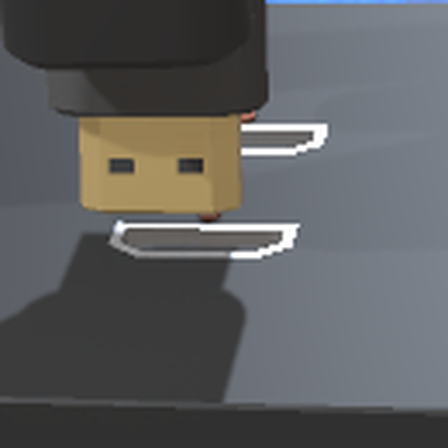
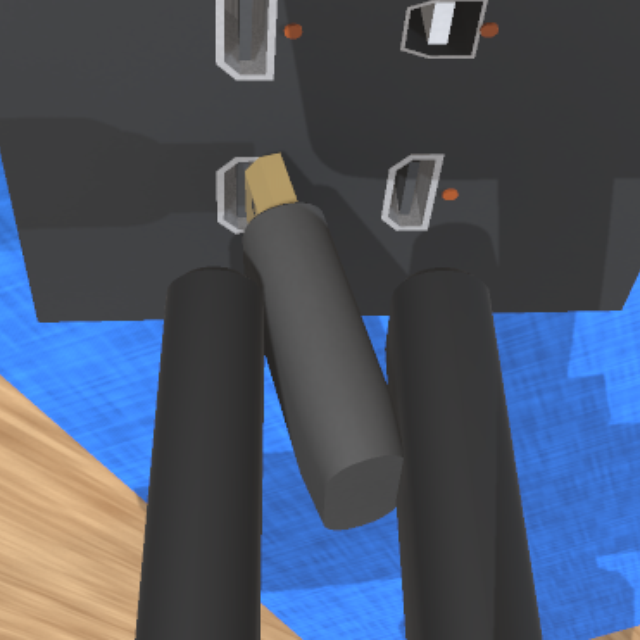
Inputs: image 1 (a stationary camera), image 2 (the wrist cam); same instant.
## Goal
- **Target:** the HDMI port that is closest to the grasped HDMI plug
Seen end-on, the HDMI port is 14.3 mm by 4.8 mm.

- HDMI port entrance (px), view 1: (201, 240)
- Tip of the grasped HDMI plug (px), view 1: (160, 208)
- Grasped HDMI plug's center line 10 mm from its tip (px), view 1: (157, 97)
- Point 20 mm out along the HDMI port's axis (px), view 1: (184, 28)
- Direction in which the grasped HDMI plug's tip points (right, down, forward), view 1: [0.04, 0.99, 0.14]
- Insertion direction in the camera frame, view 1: [0.11, 0.93, 0.35]
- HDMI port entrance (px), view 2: (242, 196)
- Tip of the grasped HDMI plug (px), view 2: (262, 190)
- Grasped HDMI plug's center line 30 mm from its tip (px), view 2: (335, 410)
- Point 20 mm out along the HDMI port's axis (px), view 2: (246, 335)
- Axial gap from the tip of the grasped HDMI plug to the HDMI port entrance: 1.9 mm
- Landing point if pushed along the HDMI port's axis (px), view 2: (261, 177)
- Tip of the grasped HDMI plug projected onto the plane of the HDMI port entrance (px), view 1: (162, 228)

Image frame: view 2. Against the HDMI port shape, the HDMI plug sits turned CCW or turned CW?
CCW

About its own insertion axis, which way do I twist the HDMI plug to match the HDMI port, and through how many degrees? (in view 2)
Clockwise, through 2 degrees.

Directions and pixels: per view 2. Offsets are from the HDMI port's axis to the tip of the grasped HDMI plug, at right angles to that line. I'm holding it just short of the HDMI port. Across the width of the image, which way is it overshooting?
To the right.

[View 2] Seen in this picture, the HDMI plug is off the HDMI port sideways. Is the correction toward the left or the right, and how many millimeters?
Toward the left, 2.6 mm

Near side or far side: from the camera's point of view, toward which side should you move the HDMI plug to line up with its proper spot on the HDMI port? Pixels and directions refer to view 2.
Far side

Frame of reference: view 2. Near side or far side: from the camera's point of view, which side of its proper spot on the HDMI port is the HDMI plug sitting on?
Near side

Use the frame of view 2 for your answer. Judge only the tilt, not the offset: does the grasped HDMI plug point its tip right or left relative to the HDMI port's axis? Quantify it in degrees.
Left, 13 degrees

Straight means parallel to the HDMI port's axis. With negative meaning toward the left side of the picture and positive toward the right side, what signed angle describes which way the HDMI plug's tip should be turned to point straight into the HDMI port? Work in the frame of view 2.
+13°

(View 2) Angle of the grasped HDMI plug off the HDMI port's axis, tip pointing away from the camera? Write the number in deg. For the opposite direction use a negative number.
-1
